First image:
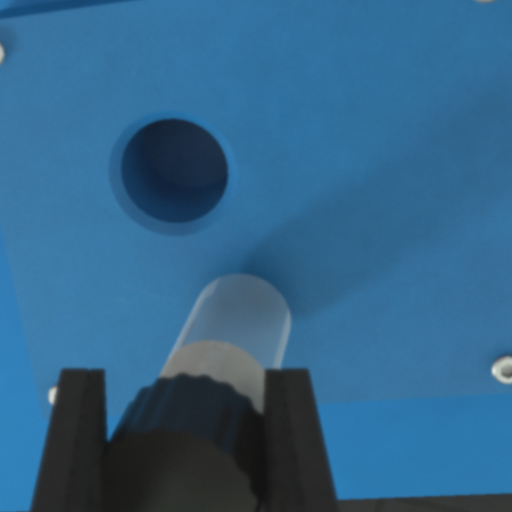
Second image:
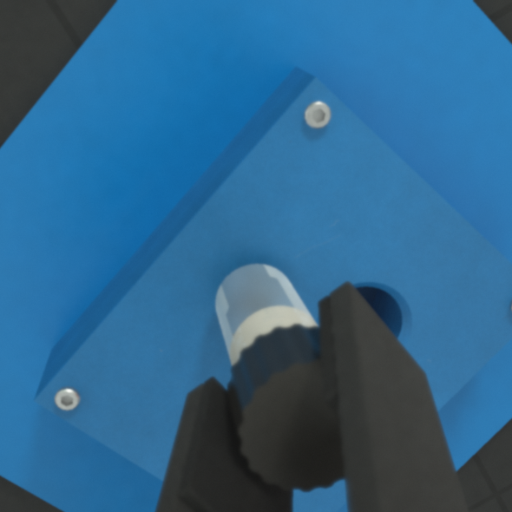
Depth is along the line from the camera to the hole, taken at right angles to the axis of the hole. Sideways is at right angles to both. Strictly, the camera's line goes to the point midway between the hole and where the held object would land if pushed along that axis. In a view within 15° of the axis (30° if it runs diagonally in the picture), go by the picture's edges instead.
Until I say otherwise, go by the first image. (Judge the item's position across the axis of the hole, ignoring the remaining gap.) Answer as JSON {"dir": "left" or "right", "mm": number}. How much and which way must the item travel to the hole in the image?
{"dir": "left", "mm": 21.1}

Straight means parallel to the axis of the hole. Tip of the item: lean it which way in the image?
Left

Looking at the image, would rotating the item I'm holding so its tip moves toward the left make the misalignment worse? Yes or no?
No

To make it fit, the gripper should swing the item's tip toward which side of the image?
Left

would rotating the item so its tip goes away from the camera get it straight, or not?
yes

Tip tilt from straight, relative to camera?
2° toward the camera.

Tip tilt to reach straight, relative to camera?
2° away from the camera.

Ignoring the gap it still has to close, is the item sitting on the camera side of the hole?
No
